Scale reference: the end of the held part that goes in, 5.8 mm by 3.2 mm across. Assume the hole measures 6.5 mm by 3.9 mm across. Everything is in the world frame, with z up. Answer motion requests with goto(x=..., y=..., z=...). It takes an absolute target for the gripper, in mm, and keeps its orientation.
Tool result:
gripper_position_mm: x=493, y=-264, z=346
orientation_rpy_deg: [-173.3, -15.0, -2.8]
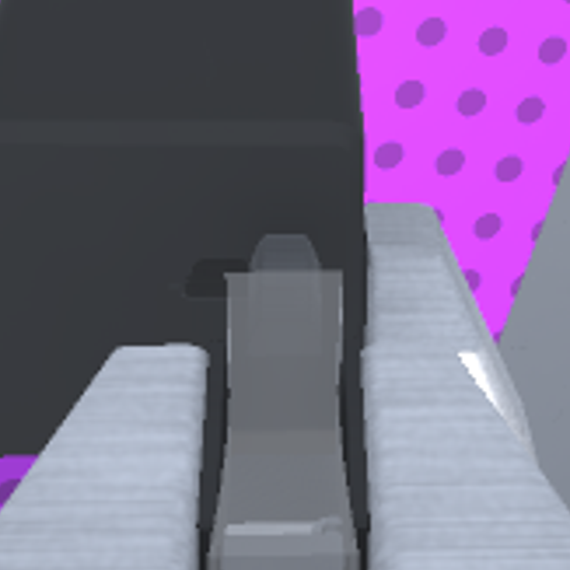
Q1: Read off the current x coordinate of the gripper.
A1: 493
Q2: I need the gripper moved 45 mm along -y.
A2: goto(x=493, y=-309, z=346)
